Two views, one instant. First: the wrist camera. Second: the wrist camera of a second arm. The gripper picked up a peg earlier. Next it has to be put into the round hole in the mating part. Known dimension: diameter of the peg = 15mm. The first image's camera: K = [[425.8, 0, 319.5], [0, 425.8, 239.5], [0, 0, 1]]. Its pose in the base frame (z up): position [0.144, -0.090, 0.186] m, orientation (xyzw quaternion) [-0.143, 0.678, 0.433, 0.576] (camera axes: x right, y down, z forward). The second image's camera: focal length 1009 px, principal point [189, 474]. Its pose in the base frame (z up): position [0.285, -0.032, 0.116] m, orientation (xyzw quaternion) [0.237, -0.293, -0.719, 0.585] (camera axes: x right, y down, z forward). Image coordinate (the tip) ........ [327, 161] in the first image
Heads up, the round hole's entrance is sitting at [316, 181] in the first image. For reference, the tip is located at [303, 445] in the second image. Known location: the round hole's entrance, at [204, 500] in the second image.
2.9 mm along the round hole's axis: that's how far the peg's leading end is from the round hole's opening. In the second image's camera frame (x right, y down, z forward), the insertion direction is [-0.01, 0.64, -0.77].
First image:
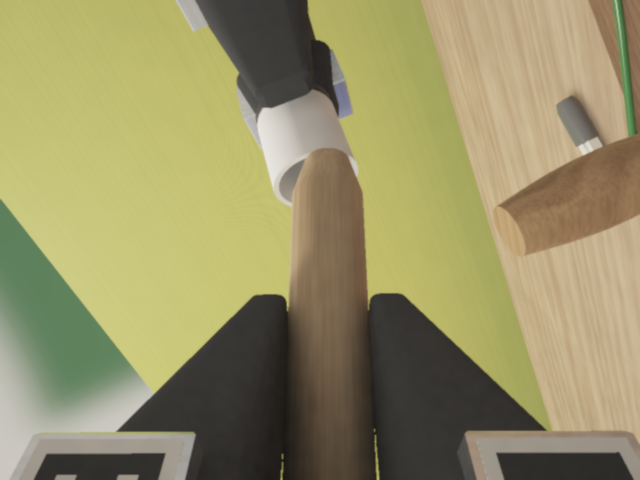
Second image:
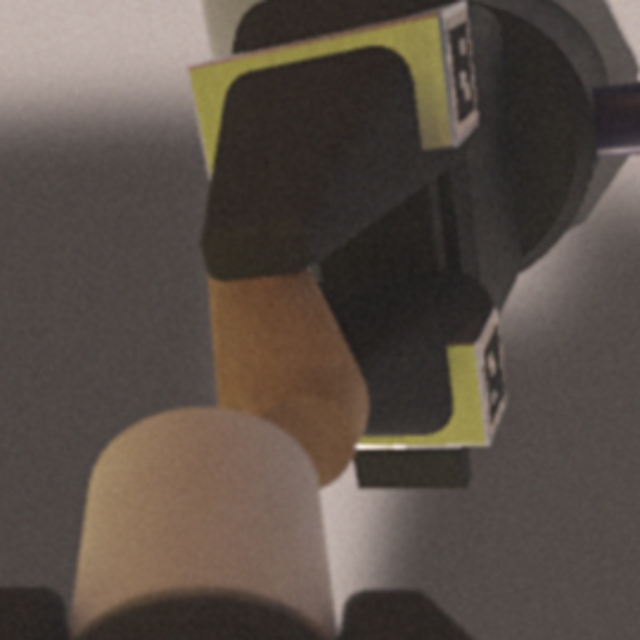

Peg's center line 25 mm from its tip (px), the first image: [328, 265]
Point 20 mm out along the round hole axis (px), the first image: [339, 249]
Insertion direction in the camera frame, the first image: [-0.26, -0.83, 0.50]
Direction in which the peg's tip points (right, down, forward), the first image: [0.00, -0.90, 0.44]
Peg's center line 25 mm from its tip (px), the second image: [280, 361]
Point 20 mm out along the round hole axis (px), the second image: [205, 377]
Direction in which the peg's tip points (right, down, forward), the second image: [0.00, 0.41, -0.91]
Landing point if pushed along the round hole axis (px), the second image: [305, 465]
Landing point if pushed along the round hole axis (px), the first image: [324, 152]

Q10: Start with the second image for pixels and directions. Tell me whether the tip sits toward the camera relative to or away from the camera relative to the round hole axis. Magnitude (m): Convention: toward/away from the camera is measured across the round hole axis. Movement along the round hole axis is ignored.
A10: 0.004 m toward

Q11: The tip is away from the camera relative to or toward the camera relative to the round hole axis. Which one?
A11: Toward

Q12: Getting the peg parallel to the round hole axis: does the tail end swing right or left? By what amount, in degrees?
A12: 2° right

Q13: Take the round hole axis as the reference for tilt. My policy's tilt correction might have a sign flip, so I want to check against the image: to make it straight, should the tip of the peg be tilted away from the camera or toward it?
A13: The tip should be tilted away from the camera.
